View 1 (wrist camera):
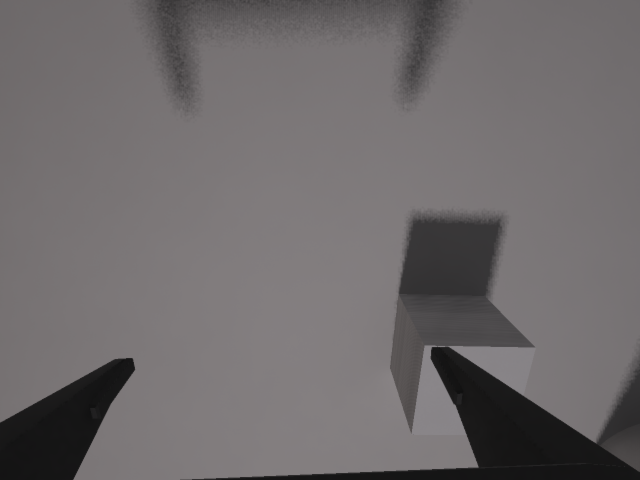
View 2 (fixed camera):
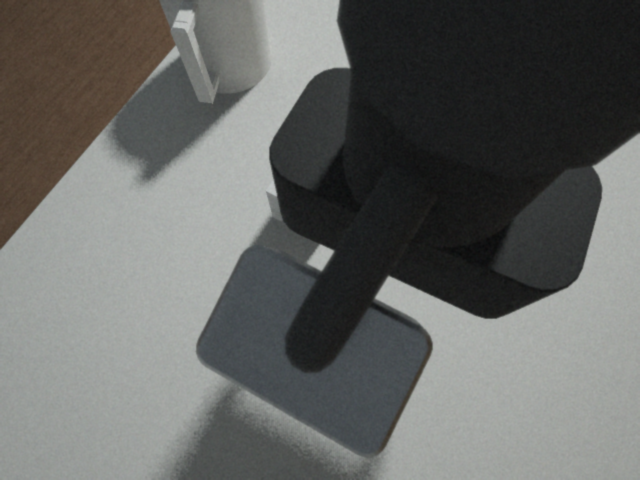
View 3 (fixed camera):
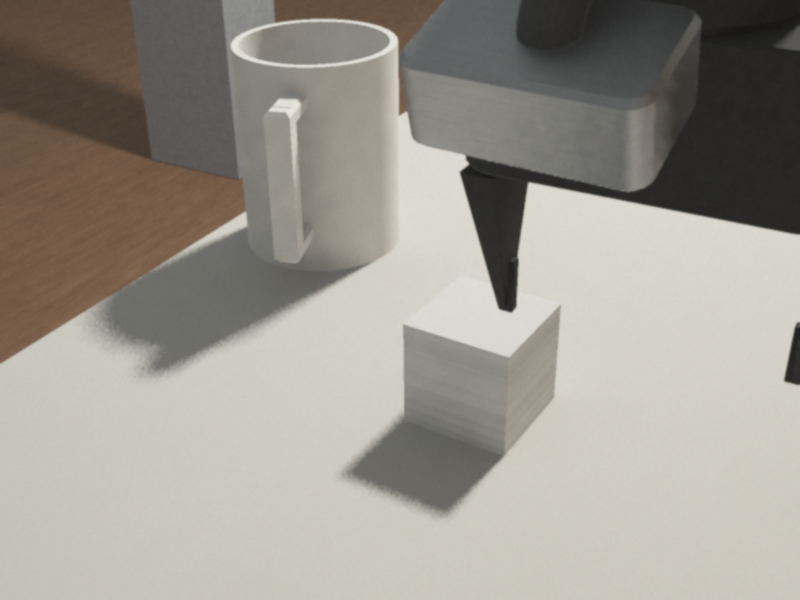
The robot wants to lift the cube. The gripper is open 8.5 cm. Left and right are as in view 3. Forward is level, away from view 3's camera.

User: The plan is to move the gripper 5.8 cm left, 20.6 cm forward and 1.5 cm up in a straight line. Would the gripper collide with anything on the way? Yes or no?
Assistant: Yes
